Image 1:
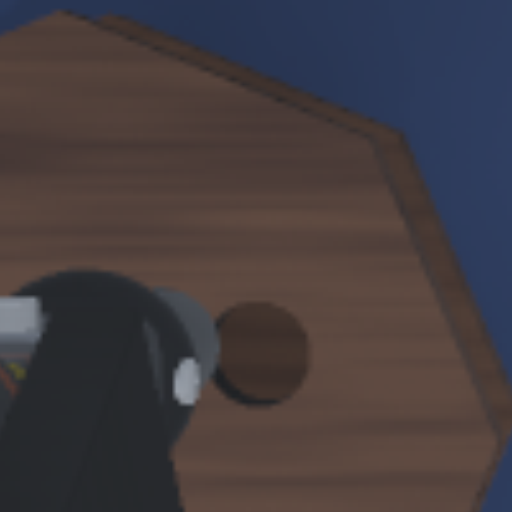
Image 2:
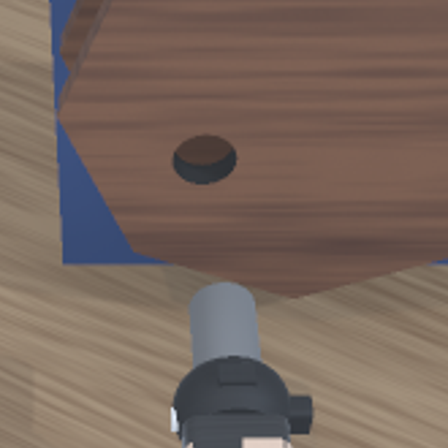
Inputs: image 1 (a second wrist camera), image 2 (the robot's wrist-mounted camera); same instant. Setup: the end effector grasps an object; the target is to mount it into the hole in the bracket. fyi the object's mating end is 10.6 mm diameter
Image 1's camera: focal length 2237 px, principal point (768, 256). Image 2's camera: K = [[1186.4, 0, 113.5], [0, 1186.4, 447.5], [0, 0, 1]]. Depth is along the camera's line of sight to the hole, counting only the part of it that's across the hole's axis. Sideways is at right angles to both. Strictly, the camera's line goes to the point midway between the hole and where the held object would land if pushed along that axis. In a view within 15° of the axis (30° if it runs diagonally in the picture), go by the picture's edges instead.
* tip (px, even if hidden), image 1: (163, 344)
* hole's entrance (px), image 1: (257, 354)
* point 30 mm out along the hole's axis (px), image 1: (179, 398)
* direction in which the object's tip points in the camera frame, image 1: [0.03, -0.09, 1.00]
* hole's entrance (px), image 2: (204, 160)
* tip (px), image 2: (221, 303)
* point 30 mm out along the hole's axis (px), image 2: (212, 290)
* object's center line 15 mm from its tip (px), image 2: (228, 377)
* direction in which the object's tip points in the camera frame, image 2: [-0.02, -0.82, 0.57]
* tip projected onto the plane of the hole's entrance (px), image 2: (213, 180)
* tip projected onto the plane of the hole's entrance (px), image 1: (239, 309)
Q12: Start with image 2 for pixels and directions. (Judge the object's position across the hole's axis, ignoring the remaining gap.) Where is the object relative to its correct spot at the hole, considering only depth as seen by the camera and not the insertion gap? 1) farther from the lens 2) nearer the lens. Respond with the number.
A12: 1
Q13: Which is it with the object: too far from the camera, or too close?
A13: Too far from the camera, 4.9 mm.
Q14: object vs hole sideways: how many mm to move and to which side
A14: 1.2 mm, left
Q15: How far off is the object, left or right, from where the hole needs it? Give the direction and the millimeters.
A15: 1.2 mm right
